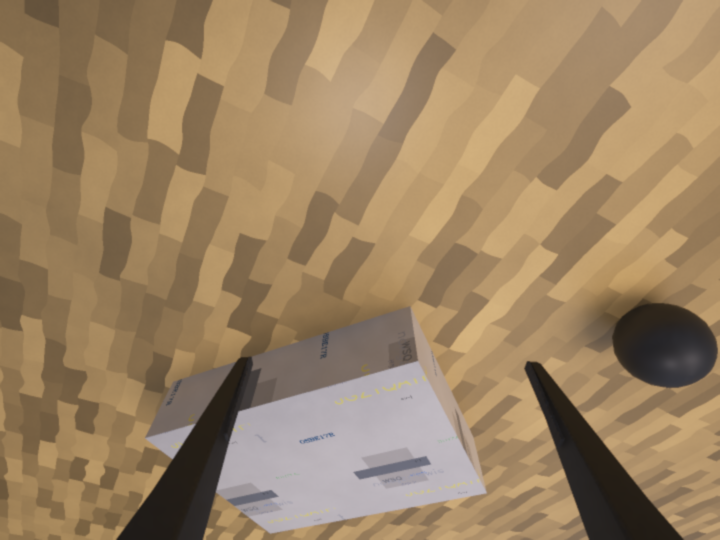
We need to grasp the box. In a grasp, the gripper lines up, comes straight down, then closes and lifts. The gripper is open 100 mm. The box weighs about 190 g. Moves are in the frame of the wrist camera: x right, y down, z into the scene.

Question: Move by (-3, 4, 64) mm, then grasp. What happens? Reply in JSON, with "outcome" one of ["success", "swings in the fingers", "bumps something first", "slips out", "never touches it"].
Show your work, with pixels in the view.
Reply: Open fingertips: (279, 339) and (467, 342)
Their height above the table: 8 mm
Way in: clear.
The fingers overlap it by 30 mm from their tips.
They meet a corner or a slope.
That's too steep for friction to hold.
Answer: {"outcome": "slips out"}

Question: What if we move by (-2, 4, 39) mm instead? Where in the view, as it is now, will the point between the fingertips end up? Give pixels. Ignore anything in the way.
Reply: (379, 350)

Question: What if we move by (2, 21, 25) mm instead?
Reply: (389, 395)

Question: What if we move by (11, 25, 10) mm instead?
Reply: (413, 419)

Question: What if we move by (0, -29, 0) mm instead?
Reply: (388, 282)

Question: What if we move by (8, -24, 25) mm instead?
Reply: (402, 292)

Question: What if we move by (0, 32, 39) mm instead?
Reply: (382, 410)

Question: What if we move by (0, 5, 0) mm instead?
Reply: (388, 375)
